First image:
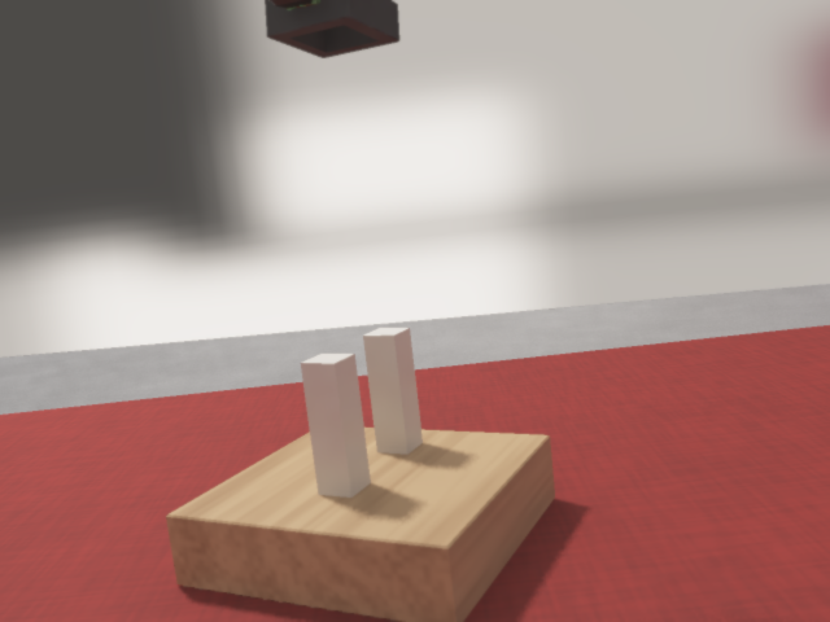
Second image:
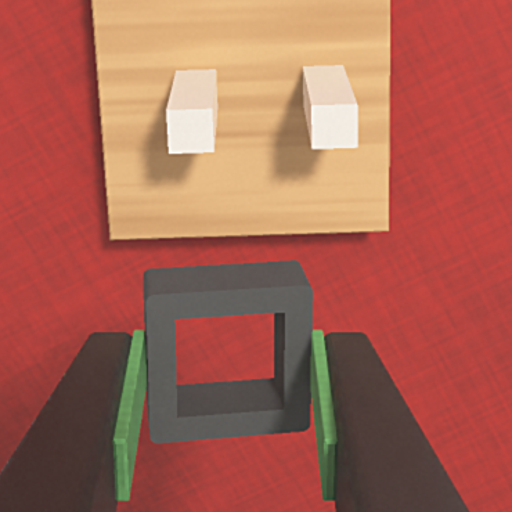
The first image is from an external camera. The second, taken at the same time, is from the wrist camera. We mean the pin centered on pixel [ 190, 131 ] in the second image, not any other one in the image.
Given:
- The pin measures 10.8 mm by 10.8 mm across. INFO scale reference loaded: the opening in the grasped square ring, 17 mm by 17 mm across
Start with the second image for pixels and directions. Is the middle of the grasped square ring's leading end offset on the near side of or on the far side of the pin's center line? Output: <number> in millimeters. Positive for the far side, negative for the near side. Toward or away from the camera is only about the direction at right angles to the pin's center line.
7.7
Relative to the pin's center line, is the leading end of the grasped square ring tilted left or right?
left
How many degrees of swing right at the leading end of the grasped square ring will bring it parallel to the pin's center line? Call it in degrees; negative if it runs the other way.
8.0
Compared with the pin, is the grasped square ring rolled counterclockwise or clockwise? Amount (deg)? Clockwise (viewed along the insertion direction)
clockwise, 2.0 deg
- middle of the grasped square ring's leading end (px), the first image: (334,39)
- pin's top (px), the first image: (327,358)
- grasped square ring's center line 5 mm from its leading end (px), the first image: (333,20)
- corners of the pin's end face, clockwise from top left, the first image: (300,363), (321,353), (354,353), (334,363)
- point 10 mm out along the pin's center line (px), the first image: (323,322)
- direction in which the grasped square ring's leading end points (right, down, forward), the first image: [0.05, 1.00, 0.03]
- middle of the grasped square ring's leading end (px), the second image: (223,335)
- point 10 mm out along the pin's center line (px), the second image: (188,144)
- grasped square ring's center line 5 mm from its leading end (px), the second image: (226,350)
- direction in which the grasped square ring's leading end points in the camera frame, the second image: [-0.14, -0.28, 0.95]
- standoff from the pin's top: 83.6 mm
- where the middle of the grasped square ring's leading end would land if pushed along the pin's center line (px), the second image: (229,165)
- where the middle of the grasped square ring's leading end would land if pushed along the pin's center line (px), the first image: (372,350)
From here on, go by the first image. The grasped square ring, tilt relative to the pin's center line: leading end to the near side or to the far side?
near side
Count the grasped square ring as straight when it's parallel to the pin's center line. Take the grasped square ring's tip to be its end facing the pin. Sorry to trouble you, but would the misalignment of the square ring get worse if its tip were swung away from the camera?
No
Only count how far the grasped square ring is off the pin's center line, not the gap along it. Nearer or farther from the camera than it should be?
farther
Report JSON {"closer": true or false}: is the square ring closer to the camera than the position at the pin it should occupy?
{"closer": false}
